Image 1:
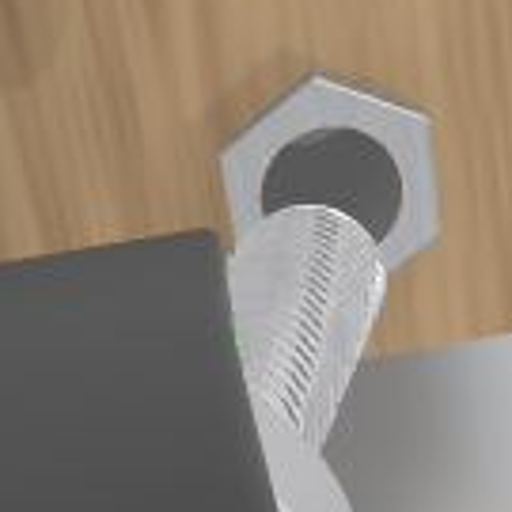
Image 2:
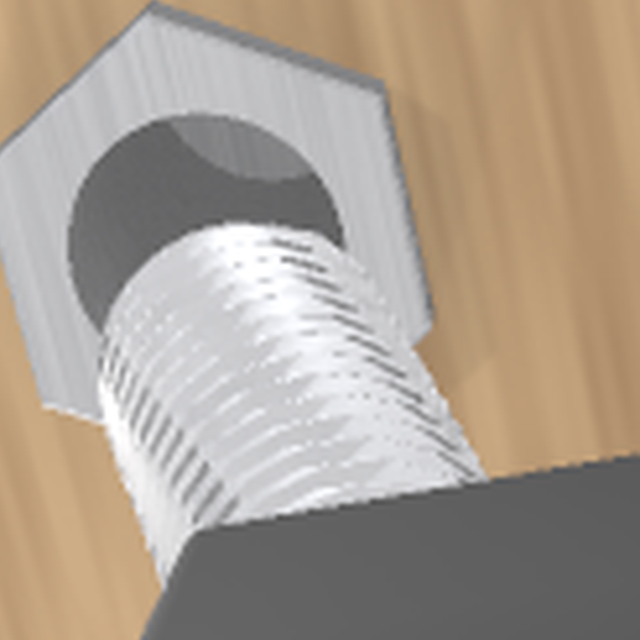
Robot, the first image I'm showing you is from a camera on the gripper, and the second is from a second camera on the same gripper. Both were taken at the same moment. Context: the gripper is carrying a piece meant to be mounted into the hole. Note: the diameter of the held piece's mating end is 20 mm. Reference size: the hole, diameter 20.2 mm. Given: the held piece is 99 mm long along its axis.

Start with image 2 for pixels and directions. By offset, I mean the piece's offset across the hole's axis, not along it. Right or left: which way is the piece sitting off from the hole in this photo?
right
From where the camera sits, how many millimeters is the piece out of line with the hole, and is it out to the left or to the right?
4.4 mm, to the right
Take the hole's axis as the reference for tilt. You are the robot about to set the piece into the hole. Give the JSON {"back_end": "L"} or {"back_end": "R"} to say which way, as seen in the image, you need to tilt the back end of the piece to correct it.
{"back_end": "L"}
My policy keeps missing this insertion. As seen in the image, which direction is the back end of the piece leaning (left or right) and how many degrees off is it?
Right, 14 degrees
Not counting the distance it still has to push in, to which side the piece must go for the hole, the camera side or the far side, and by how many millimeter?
To the far side, 2.6 mm.
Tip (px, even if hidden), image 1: (310, 277)
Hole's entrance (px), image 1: (331, 196)
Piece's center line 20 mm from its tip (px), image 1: (282, 326)
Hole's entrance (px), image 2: (207, 255)
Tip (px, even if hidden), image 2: (245, 365)
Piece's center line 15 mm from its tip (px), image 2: (286, 454)
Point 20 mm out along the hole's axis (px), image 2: (181, 338)
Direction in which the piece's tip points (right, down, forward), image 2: [-0.26, -0.54, 0.80]
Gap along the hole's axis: 29.2 mm
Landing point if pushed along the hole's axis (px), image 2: (275, 240)
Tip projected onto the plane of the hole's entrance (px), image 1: (295, 203)
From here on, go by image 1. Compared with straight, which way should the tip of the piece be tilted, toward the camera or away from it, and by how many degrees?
Toward the camera, 7°
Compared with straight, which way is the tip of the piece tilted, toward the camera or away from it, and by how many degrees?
Away from the camera, 7°
